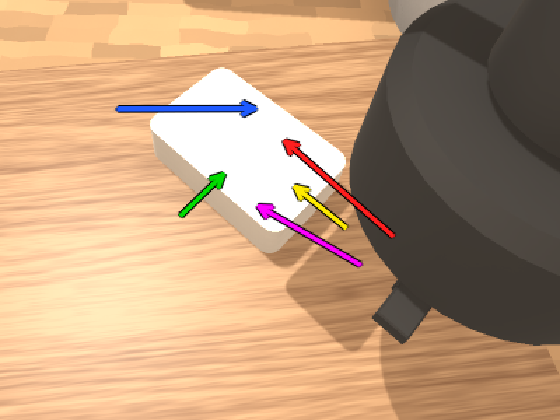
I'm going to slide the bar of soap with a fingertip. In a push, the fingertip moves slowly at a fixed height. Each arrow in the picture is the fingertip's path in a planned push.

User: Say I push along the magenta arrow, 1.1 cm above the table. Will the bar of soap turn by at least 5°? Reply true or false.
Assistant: true

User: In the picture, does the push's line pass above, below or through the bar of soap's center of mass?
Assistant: Below it

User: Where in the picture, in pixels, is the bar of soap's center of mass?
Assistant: [244, 154]

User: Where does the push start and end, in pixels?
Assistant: From [359, 264] to [259, 206]
